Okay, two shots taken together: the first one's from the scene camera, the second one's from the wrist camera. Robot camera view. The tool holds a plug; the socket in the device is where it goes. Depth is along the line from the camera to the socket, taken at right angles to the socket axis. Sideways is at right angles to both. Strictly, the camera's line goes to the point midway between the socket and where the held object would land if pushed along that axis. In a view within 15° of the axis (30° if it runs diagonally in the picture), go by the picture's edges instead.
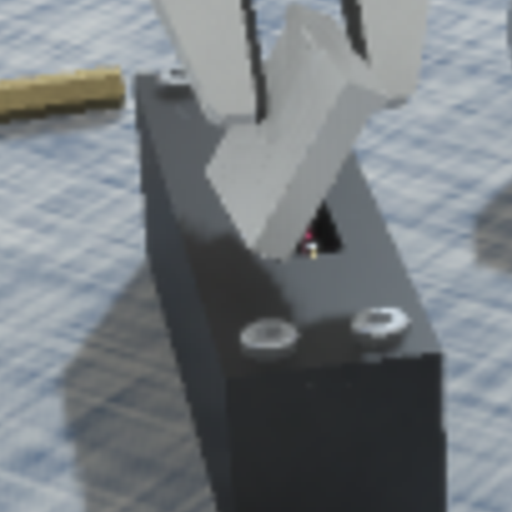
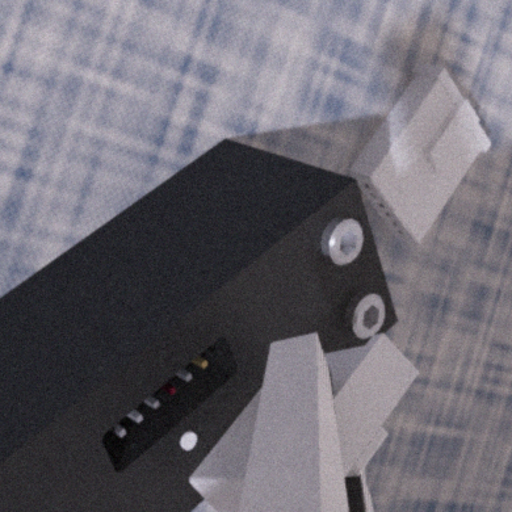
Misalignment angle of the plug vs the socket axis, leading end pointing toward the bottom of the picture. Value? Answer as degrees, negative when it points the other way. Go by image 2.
14

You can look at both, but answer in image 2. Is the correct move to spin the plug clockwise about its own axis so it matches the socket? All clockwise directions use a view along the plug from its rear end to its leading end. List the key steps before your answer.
Across its leading end, its midline runs from x=236, y=418 to x=265, y=450
Matched to the socket, that would run from x=238, y=416 to x=263, y=452
So it's rolled about 9° anticlockwise
Answer: Yes

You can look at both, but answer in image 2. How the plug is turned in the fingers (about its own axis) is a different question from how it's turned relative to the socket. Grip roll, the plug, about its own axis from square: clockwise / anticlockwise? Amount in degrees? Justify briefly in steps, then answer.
Across its leading end, its midline runs from x=236, y=418 to x=265, y=450
Square in the fingers, that would run from x=238, y=416 to x=263, y=452
So it's rolled about 9° anticlockwise
Answer: Anticlockwise, 9°

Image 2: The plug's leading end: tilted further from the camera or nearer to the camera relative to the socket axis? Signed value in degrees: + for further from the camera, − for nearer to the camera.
27

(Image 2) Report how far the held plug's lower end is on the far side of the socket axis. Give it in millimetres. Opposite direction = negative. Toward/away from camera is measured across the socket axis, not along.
9.6

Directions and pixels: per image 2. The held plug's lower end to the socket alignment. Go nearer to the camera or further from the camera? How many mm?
Nearer, 9.6 mm
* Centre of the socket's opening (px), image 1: x=306, y=218
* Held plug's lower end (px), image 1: x=244, y=217
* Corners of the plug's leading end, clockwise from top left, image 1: x=202, y=172, x=240, y=184, x=287, y=264, x=248, y=251
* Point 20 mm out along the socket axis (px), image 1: x=298, y=56
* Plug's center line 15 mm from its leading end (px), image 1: x=307, y=104
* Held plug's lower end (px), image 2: x=250, y=434
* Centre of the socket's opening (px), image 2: x=172, y=402
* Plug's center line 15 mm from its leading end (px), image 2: x=312, y=428
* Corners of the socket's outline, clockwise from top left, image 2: x=100, y=437, x=224, y=333, x=238, y=371, x=117, y=475
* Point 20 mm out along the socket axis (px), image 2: x=294, y=479
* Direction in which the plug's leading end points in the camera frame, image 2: [-0.39, 0.34, 0.86]
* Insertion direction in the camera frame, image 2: [-0.62, -0.13, 0.77]
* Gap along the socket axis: 3.8 mm
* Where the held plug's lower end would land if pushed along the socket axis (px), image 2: x=229, y=421
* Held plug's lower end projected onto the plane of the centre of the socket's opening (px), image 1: x=246, y=248

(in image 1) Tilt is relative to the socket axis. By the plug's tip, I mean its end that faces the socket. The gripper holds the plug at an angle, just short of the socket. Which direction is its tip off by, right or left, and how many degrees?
Left, 30 degrees

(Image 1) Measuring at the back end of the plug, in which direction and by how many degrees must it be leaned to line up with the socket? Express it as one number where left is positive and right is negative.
+30°
